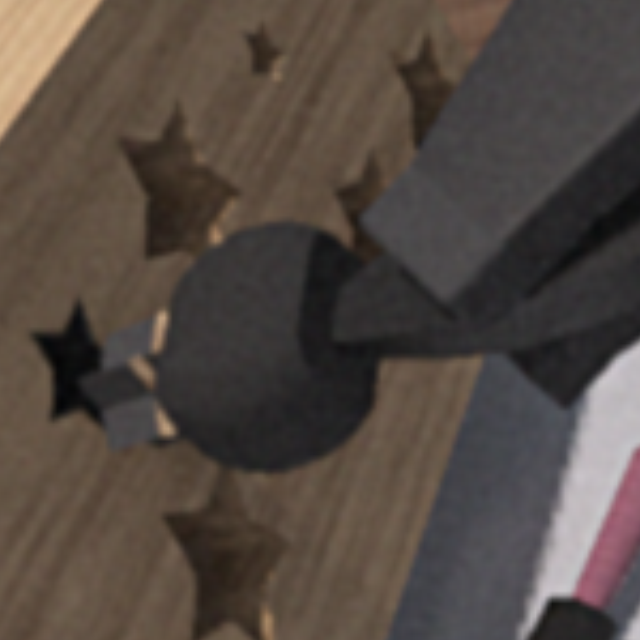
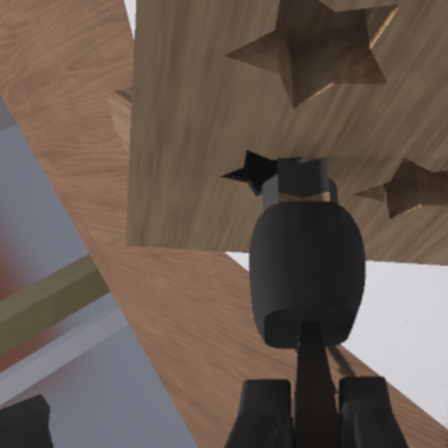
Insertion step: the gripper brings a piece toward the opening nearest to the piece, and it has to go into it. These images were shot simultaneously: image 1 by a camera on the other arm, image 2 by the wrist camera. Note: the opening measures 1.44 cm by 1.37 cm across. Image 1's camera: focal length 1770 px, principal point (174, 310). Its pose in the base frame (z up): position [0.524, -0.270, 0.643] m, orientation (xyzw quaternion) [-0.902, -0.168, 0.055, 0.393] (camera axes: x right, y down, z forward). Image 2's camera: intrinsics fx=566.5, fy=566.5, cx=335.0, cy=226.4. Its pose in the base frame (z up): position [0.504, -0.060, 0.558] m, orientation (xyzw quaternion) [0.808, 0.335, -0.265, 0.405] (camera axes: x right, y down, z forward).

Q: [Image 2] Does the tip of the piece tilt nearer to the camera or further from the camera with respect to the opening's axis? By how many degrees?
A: 3.5° further

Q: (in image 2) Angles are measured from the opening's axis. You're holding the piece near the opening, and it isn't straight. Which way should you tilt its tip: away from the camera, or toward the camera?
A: toward

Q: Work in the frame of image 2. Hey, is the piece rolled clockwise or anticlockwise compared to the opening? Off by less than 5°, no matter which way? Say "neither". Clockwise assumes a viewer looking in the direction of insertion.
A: anticlockwise
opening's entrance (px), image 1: (80, 369)
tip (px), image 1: (120, 398)
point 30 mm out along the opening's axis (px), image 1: (305, 304)
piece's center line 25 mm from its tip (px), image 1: (305, 335)
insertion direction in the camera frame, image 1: [-0.77, 0.23, 0.60]
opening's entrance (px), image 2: (266, 173)
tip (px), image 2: (300, 175)
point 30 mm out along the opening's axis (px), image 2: (271, 333)
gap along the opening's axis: 1 mm
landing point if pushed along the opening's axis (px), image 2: (300, 173)
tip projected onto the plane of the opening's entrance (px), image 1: (116, 399)

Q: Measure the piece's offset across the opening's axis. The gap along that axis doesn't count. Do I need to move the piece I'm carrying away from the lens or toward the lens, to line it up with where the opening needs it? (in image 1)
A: I need to move it toward the lens.

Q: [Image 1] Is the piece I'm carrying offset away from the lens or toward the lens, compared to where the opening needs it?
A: It's offset away from the lens.
